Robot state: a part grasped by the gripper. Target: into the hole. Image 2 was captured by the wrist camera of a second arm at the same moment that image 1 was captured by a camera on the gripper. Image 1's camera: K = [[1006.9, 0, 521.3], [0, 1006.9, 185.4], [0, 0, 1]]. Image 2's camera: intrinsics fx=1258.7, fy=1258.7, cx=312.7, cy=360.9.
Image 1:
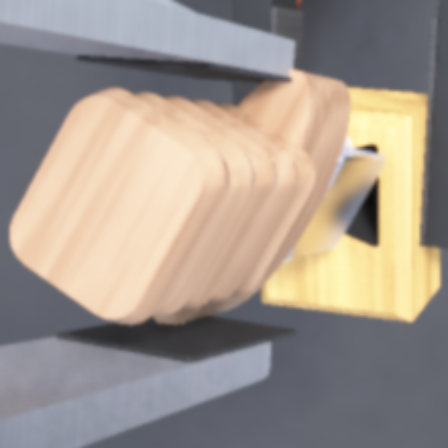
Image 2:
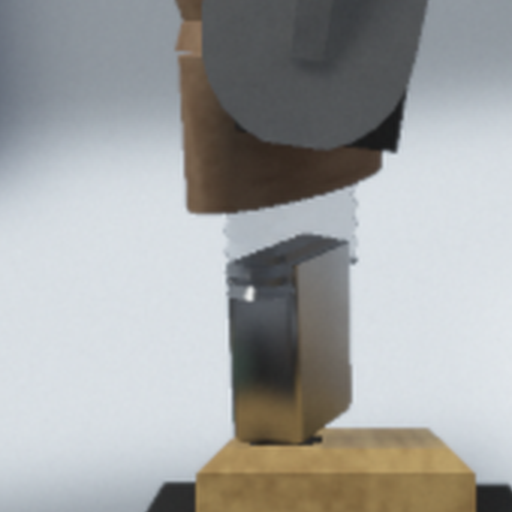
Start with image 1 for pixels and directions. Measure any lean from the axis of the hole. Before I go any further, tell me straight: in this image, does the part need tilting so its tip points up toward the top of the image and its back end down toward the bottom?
Yes

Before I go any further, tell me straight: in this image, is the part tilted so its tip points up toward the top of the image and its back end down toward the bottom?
No

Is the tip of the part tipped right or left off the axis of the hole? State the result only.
left

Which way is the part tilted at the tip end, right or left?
Left

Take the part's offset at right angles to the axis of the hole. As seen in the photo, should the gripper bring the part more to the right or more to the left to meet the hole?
It should bring it more to the right.

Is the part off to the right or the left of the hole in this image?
The left

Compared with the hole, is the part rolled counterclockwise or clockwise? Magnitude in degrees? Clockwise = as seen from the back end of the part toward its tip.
26° clockwise

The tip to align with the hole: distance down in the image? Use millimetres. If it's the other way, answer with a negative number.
1.0
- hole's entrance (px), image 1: (357, 194)
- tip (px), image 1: (344, 192)
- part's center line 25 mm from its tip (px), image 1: (285, 196)
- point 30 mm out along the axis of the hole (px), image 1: (282, 253)
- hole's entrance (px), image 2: (287, 439)
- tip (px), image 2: (299, 421)
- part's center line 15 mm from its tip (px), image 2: (296, 298)
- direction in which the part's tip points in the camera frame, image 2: [0.02, 0.96, 0.29]
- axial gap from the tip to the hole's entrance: 2.3 mm
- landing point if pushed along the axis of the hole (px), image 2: (299, 440)
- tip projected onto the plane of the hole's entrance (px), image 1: (349, 188)
